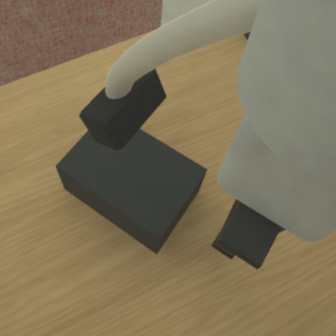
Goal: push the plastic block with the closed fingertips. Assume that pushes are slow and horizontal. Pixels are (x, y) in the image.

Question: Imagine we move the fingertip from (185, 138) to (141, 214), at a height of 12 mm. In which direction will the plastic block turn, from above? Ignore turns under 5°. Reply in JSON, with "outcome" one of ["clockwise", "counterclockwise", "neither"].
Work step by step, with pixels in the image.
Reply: In the image, it goes mostly down.
The center of mass is at (131, 179). Projected to the push's height, it's at (131, 184).
The push's line passes right of the center of mass.
Pushing down, right of the center of mass, turns it clockwise.
Answer: {"outcome": "clockwise"}
